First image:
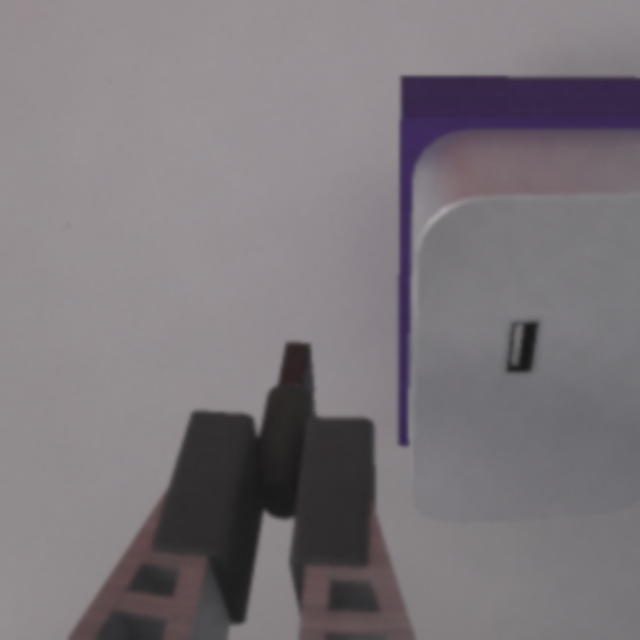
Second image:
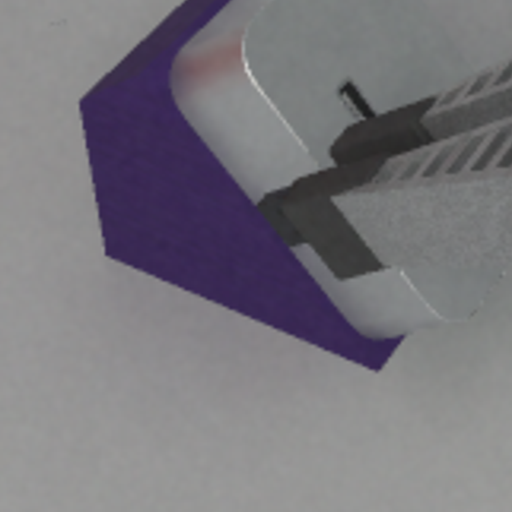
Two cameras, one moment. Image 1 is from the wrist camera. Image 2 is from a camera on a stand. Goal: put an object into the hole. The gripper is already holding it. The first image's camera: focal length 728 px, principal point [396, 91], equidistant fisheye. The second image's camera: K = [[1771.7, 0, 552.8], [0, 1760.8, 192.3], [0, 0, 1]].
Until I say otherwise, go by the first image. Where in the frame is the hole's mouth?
[522, 347]
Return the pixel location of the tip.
[300, 366]
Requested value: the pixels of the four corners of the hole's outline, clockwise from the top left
[512, 322], [539, 321], [531, 371], [505, 372]
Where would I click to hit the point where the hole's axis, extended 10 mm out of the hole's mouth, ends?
[530, 384]
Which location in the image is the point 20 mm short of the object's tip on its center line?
[287, 447]
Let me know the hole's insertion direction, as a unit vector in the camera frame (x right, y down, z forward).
[0.00, -0.35, 0.94]
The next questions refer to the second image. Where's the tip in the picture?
[277, 220]
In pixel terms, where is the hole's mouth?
[359, 107]
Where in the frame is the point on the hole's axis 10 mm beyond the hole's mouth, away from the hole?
[388, 96]
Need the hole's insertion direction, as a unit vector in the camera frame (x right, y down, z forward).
[-0.72, 0.20, 0.67]
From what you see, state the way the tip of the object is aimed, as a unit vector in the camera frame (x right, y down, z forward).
[-0.72, 0.20, 0.67]
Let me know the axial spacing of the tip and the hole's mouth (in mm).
3.2
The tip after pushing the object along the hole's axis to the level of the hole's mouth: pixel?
[268, 223]
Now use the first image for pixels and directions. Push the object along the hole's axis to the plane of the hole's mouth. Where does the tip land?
[302, 354]
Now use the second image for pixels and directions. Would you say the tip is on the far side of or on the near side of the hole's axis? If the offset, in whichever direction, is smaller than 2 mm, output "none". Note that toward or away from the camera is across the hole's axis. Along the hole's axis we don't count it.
near side
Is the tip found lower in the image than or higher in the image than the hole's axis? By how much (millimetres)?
17.9 mm lower
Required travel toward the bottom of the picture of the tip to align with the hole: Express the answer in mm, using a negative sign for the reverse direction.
-17.9
